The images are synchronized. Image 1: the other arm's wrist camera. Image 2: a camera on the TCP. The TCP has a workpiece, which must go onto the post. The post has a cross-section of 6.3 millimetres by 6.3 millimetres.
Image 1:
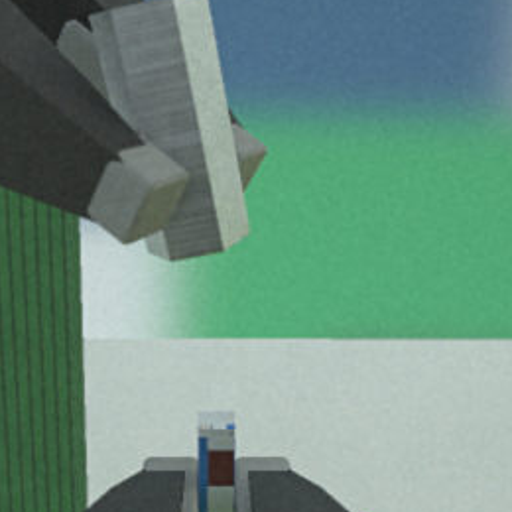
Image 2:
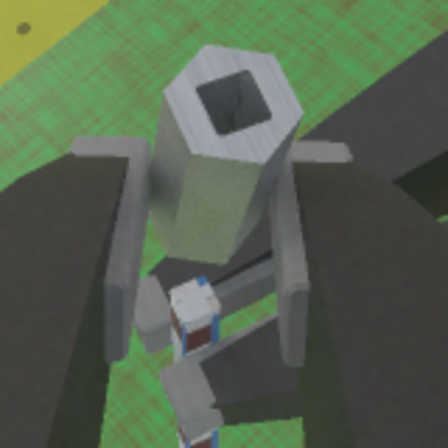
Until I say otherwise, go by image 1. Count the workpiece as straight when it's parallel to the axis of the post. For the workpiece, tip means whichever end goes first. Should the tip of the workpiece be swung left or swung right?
It should be swung left.
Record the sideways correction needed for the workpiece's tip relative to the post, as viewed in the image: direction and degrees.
Left, 11°
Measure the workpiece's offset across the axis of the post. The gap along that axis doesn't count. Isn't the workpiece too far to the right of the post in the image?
No
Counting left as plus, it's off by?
2.7 mm
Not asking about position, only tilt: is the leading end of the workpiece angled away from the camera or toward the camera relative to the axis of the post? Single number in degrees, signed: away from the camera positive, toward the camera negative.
2
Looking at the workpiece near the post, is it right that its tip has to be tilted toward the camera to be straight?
Yes
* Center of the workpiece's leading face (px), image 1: (199,244)
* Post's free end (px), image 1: (216,420)
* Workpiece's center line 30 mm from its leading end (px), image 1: (152,28)
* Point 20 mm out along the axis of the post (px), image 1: (216,306)
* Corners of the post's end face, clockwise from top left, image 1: (198,411), (235,411), (235,429), (197,429)
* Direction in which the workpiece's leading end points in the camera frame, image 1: [0.20, 0.87, 0.45]
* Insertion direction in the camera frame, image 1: [0.00, 0.90, 0.43]
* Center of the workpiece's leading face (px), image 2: (201,213)
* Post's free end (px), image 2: (195,298)
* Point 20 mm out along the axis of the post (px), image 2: (193,235)
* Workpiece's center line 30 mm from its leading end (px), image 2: (230,115)
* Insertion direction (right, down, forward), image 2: [-0.01, 0.64, 0.77]
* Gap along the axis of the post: 30.0 mm
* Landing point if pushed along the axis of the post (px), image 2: (202,312)
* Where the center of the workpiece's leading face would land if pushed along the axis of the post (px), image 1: (200,420)
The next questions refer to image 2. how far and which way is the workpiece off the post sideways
1.1 mm right
